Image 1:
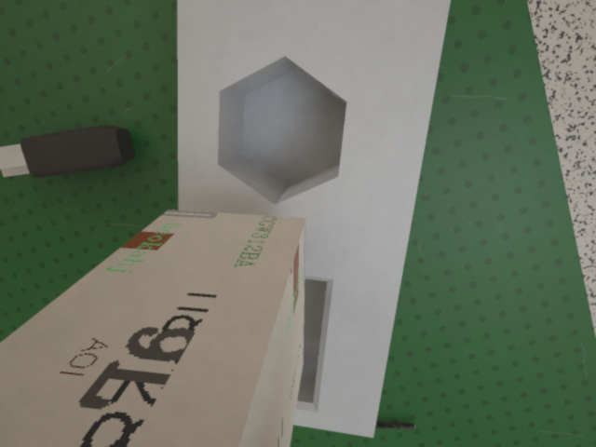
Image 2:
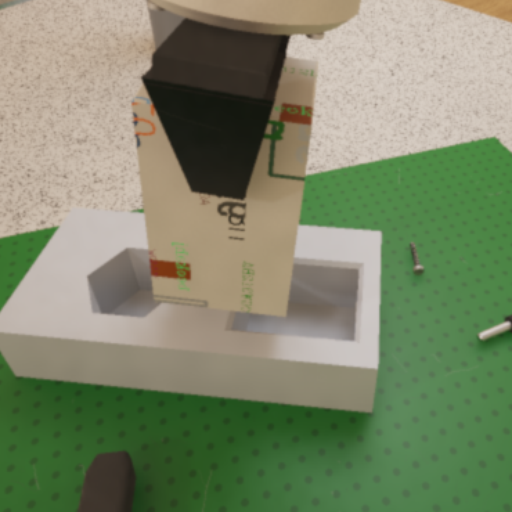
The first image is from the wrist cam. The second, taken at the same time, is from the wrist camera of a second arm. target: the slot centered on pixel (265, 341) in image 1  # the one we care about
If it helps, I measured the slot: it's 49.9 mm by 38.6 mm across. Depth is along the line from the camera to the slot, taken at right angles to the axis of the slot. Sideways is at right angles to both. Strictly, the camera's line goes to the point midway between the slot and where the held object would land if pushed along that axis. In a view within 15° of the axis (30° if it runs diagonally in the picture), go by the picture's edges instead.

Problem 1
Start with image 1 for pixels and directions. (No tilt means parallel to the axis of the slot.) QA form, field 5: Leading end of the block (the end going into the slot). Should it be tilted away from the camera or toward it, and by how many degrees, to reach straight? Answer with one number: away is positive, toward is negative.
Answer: 6.4°

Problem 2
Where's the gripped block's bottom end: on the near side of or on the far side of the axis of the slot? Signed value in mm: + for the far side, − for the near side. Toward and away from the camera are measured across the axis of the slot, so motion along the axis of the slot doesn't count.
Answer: -24

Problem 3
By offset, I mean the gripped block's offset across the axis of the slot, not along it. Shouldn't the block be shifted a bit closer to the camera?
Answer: No

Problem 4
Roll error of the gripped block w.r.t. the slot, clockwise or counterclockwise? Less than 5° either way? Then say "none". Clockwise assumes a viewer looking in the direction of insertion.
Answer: none

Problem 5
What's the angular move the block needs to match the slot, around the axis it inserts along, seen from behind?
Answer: 3.4 degrees clockwise
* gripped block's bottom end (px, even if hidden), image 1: [240, 290]
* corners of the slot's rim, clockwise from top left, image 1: [214, 269], [326, 284], [312, 407], [211, 391]
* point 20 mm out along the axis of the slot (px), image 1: [252, 378]
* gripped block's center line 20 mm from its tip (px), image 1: [219, 334]
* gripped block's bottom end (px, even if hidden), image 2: [229, 272]
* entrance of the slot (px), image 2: [298, 294]
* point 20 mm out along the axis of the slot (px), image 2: [297, 262]
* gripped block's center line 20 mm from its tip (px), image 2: [230, 237]
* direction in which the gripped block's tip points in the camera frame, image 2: [-0.12, 0.76, 0.64]
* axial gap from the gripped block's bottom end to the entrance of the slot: 17 mm
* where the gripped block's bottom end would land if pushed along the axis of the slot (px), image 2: [233, 299]
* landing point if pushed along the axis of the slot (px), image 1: [253, 268]

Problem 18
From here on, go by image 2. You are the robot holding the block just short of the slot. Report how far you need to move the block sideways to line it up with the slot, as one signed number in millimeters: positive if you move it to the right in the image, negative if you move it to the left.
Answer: +28 mm
